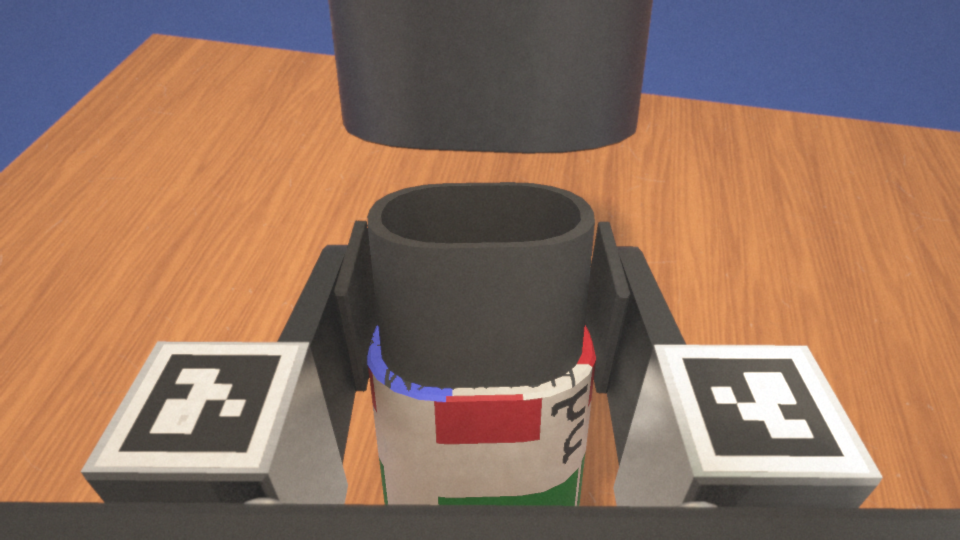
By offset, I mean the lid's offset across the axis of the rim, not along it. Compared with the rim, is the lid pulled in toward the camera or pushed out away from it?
Pulled in

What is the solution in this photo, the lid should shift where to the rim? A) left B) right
A

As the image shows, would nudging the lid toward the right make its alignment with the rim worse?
Yes

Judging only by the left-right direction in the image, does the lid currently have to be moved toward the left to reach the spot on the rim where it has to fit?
Yes
